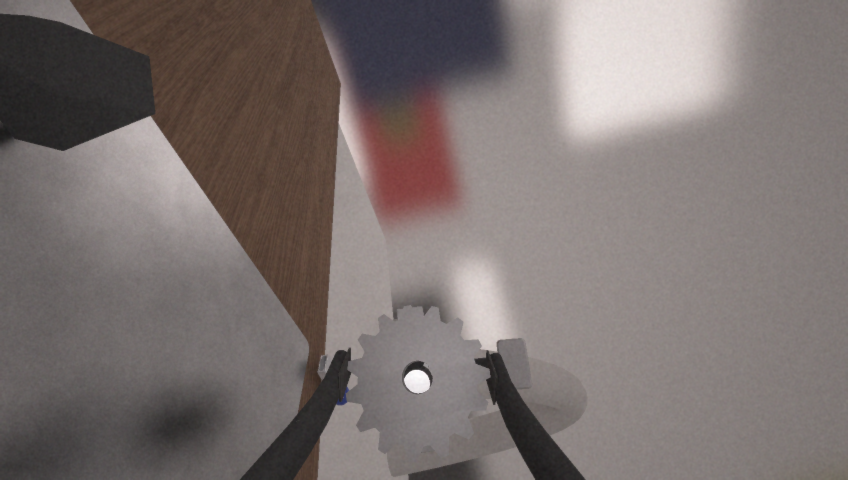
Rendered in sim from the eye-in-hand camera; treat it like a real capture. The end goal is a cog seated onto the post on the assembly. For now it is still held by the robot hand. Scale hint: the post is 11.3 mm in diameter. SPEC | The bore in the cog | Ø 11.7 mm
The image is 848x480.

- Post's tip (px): [416, 384]
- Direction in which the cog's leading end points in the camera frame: [0.05, 0.37, 0.93]
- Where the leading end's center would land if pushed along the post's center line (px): [418, 376]
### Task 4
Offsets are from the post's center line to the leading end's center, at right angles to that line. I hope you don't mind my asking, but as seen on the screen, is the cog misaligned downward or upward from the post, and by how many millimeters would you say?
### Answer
Upward, 3 mm
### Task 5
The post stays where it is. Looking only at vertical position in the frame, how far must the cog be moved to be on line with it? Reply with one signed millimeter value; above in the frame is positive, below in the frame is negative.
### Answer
-3 mm
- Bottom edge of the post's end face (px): [416, 398]
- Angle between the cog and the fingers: 35°
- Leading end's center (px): [418, 377]
